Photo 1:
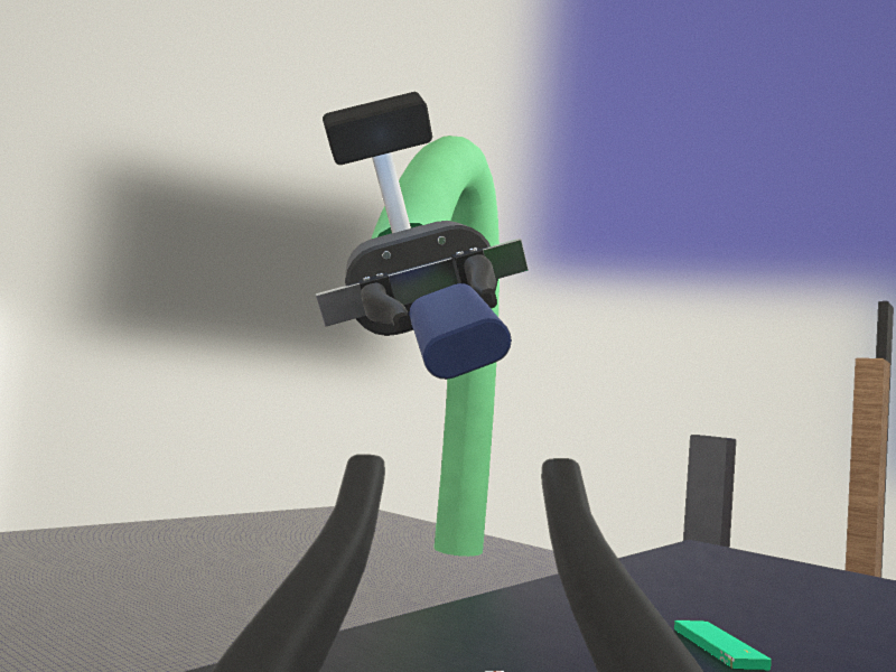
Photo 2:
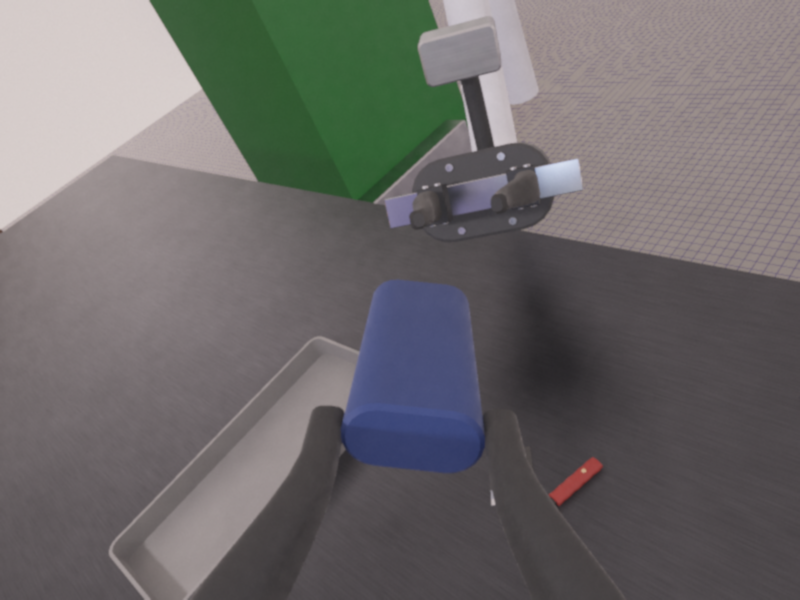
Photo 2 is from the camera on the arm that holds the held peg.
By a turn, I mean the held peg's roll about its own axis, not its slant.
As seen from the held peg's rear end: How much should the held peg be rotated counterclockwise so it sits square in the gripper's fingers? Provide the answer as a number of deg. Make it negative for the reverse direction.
+5

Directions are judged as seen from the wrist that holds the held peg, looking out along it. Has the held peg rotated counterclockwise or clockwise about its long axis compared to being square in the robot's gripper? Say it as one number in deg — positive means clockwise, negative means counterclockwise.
+5

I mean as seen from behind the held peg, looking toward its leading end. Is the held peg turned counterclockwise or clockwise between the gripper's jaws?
clockwise

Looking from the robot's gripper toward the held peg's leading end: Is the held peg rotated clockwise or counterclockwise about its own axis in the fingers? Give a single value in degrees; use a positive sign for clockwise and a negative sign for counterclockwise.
+5
